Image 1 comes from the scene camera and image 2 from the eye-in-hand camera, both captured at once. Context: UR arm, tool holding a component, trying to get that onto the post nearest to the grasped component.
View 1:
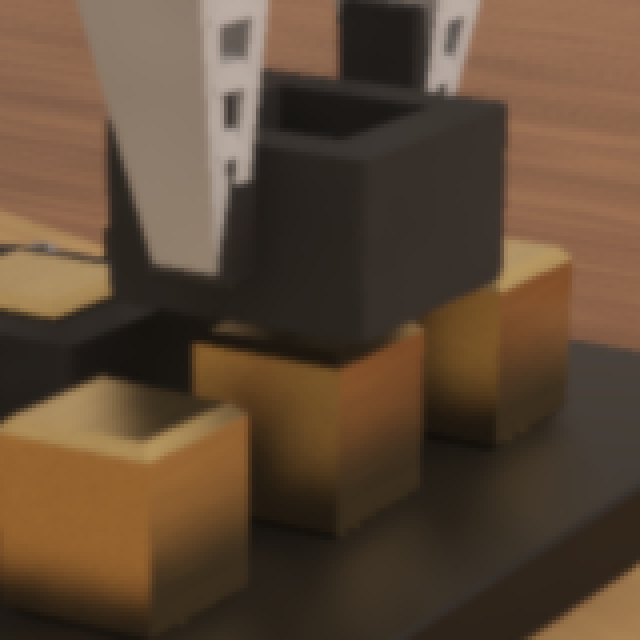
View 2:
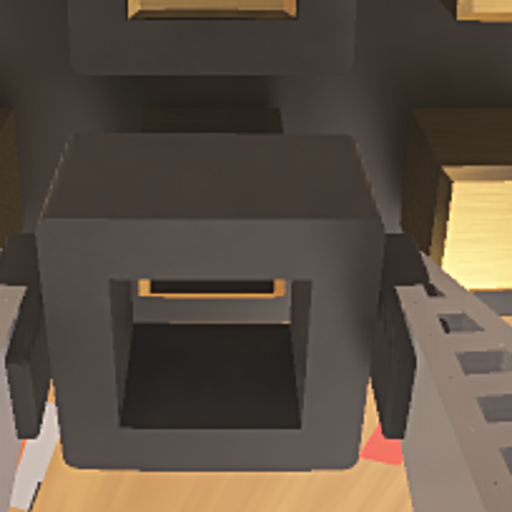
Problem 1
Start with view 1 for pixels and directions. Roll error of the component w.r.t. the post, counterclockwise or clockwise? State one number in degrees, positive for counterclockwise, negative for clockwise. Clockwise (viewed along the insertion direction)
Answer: 0

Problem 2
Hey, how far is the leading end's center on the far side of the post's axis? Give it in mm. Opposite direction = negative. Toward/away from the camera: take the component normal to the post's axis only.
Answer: 0
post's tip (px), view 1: (309, 323)
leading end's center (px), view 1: (309, 288)
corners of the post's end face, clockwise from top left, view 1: (211, 329), (285, 297), (406, 318), (334, 352)
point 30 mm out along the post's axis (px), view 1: (311, 76)
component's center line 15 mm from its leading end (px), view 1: (309, 165)
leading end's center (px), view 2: (211, 257)
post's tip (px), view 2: (211, 241)
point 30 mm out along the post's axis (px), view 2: (211, 384)
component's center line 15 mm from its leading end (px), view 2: (210, 325)
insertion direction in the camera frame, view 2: [0.00, -0.37, 0.93]
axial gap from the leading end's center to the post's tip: 4 mm
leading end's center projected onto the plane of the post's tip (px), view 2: (211, 240)
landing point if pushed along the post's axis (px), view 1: (308, 323)
